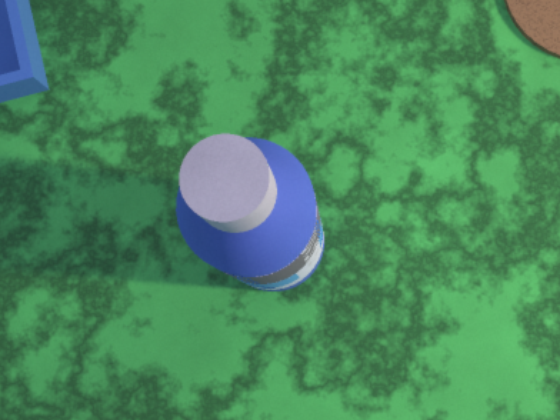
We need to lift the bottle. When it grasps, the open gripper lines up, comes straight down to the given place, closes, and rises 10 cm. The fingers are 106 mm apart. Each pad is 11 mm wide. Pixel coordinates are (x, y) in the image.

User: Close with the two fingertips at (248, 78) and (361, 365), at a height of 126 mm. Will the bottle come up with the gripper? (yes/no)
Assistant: no
